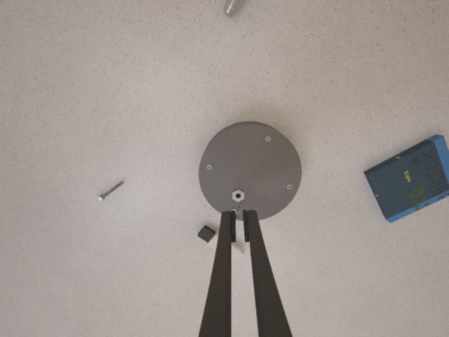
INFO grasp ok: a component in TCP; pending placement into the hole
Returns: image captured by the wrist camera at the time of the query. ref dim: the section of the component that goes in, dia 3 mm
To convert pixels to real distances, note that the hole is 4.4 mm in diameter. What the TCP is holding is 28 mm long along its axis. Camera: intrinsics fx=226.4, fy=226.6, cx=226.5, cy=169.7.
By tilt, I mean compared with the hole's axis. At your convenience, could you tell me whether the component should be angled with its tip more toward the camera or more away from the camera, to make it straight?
Toward
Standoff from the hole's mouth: 8.3 mm
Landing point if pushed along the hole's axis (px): (241, 197)
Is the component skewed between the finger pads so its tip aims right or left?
Right
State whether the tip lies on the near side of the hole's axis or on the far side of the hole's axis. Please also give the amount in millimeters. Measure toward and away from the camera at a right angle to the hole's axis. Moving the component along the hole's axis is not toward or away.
1.3 mm to the far side
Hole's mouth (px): (238, 195)
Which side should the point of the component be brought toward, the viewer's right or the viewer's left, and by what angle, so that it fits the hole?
The viewer's left, 6°
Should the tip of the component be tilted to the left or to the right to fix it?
The tip should be tilted to the left.
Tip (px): (241, 201)
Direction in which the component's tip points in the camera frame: [0.13, -0.18, 0.97]
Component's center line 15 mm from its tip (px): (240, 208)
